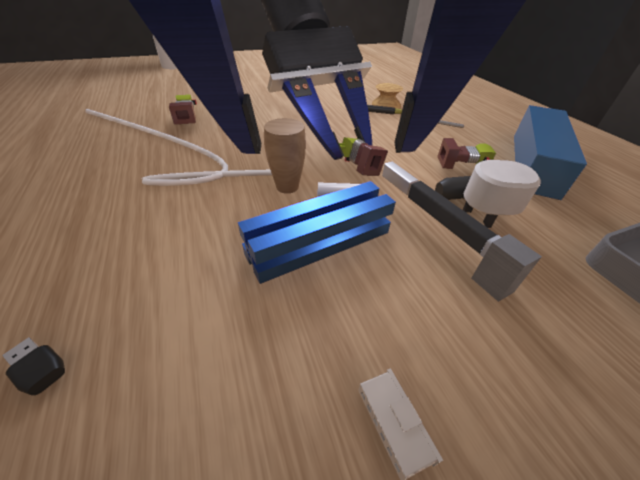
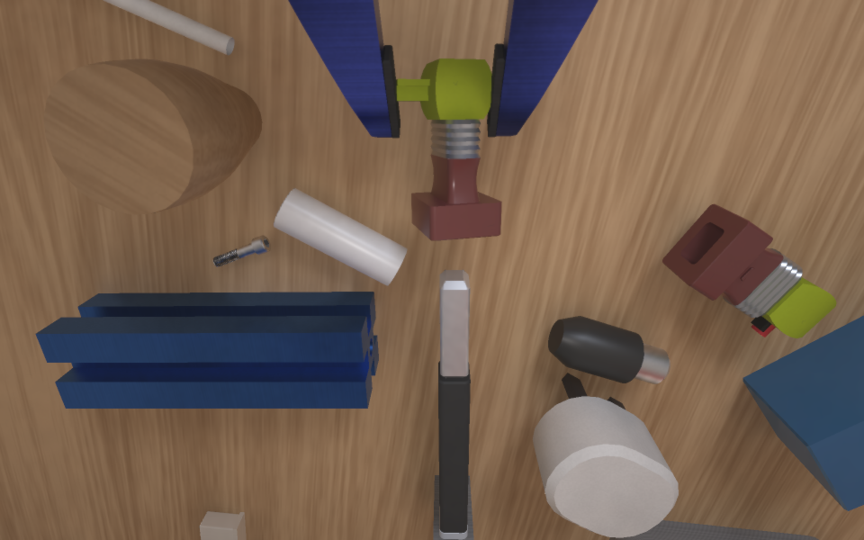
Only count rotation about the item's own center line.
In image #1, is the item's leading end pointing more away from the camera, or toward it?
Toward

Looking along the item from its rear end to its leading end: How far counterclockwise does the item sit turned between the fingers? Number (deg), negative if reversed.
17

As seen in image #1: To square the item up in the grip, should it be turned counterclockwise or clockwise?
Counterclockwise

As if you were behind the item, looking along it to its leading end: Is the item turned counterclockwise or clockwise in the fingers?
Counterclockwise

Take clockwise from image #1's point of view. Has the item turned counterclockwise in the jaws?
No
